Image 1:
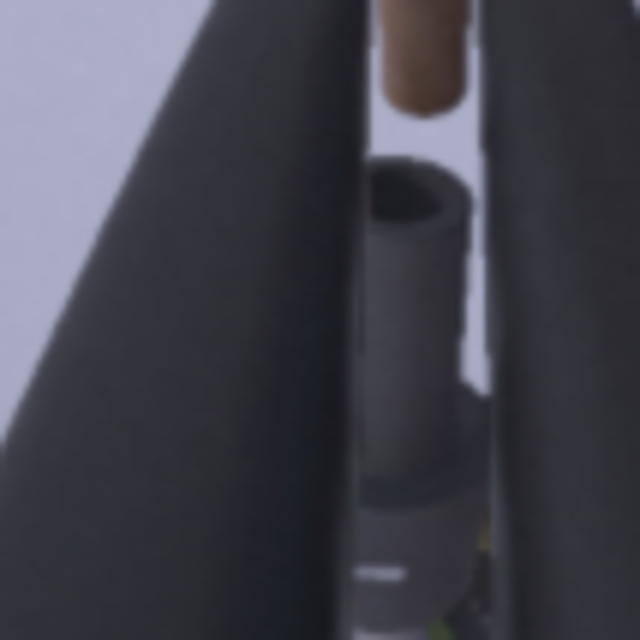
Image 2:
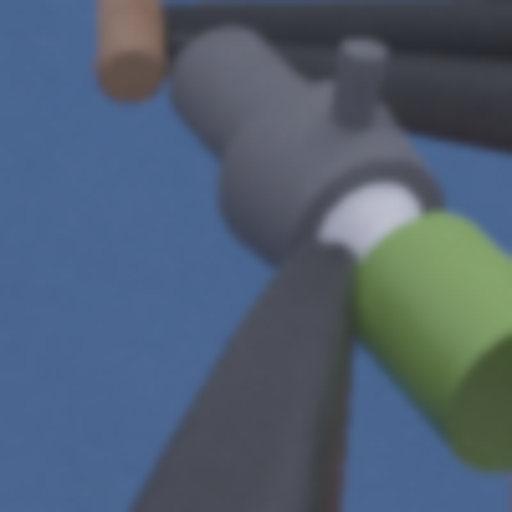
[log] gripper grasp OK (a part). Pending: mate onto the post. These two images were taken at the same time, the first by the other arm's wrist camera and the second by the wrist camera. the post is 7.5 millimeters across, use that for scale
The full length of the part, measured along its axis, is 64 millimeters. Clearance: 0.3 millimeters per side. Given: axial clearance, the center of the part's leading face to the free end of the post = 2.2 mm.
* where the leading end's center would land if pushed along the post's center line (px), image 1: [398, 178]
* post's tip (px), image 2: [131, 76]
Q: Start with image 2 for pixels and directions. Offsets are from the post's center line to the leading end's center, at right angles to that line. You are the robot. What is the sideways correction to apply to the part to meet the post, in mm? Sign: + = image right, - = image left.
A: -9.5 mm
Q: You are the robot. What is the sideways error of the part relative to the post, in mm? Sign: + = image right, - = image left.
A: +9.5 mm
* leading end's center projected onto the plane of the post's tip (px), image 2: [219, 69]
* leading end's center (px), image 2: [220, 78]
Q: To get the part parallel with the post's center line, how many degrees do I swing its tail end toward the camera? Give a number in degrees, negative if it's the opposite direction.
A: 1
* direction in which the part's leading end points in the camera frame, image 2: [-0.50, -0.39, 0.77]
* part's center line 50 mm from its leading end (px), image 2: [442, 311]
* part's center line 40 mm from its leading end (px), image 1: [373, 601]
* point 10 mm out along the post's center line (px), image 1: [424, 164]
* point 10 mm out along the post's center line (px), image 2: [132, 120]
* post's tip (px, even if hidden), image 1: [424, 87]
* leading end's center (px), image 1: [398, 195]
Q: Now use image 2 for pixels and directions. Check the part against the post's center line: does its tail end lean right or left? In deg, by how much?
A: right, 20°
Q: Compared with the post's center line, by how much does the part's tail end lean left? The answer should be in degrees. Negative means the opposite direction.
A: -20
